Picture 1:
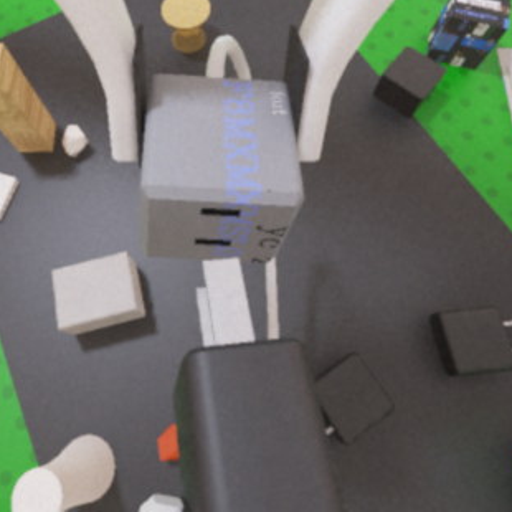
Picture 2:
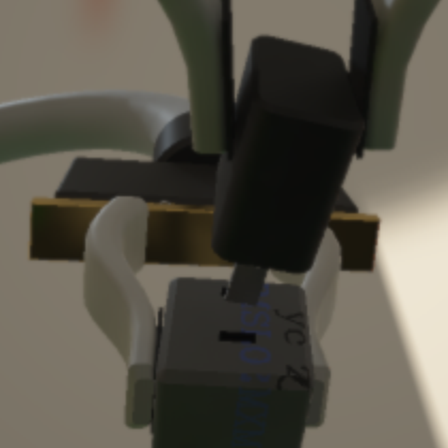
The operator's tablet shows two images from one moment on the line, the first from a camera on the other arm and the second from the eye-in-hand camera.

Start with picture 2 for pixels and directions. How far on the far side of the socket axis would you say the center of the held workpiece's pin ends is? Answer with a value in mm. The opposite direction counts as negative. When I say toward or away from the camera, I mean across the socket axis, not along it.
0
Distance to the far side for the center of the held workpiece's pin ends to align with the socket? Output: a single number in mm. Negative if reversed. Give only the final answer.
0
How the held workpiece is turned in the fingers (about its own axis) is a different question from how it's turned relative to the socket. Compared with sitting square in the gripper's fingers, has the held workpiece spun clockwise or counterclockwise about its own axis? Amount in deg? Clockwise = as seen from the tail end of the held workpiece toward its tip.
0.0°
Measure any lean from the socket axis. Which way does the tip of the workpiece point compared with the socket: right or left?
Left
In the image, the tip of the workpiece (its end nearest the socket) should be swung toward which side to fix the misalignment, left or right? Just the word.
right
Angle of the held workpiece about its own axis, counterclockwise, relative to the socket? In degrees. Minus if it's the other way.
0.0
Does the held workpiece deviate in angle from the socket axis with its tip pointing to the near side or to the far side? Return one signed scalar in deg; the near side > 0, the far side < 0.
+0.4
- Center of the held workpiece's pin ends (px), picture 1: (215, 273)
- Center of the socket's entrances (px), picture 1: (216, 228)
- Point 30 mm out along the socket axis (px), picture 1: (220, 397)
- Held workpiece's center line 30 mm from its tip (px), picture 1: (247, 466)
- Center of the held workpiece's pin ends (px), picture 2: (240, 279)
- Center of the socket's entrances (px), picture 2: (238, 313)
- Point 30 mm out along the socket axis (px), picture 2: (252, 196)
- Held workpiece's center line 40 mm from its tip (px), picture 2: (293, 111)
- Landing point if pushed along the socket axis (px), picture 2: (236, 313)
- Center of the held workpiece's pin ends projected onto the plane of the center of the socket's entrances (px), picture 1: (214, 228)
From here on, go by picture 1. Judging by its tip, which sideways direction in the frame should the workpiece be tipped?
Right
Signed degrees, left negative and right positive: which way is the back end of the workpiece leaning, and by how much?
+7.9°
